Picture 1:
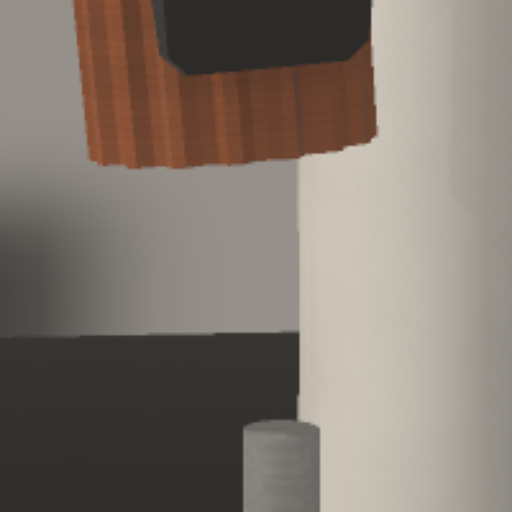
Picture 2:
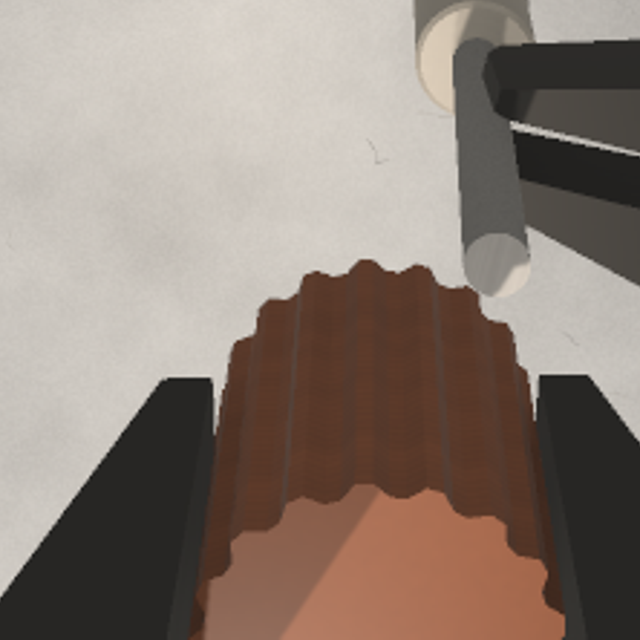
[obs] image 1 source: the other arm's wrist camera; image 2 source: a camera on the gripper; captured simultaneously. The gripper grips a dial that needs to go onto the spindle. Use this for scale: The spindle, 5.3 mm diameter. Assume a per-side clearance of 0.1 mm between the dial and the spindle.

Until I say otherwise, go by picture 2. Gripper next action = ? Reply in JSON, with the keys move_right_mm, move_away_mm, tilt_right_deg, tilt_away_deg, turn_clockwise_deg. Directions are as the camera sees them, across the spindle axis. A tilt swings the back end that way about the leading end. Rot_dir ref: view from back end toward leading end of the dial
{"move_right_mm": 9.0, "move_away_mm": -1.0, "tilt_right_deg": -1, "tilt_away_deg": -5, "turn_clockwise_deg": 0}
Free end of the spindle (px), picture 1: (281, 429)
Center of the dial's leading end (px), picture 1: (233, 146)
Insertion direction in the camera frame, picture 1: [0.00, 0.99, 0.14]
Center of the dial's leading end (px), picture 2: (376, 399)
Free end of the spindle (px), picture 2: (497, 265)
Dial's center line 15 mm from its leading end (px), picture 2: (376, 545)
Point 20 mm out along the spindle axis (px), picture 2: (509, 391)
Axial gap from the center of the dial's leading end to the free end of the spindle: 18.8 mm
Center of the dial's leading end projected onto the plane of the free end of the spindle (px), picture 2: (382, 279)
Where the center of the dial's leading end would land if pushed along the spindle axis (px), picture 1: (234, 401)
